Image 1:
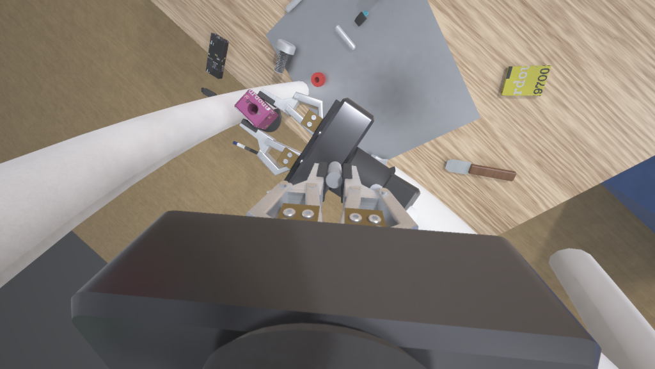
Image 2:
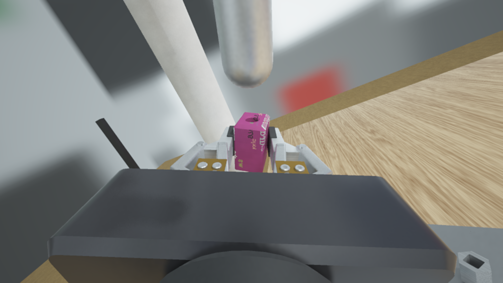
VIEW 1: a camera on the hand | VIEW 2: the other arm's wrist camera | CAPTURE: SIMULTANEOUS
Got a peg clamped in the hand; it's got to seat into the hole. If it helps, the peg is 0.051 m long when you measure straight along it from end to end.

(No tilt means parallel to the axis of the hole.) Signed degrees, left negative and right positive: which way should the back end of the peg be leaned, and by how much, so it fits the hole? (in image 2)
+5.9°

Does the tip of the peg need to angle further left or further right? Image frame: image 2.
Further left

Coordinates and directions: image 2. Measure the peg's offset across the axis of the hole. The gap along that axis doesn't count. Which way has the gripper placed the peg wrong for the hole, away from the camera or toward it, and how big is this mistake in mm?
Toward the camera, 95.3 mm.

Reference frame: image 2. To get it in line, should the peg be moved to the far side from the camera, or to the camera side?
To the far side from the camera, 95.3 mm.
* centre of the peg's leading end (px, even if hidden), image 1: [335, 166]
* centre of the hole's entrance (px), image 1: [252, 109]
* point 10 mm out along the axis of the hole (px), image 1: [249, 107]
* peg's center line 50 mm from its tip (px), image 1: [334, 179]
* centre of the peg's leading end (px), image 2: [249, 87]
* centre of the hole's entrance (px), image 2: [251, 119]
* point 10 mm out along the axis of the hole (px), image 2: [252, 107]
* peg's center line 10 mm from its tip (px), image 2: [245, 34]
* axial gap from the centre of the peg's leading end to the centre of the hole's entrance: 47.9 mm
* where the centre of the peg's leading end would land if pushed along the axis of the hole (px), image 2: [247, 228]
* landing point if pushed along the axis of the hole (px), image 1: [332, 162]
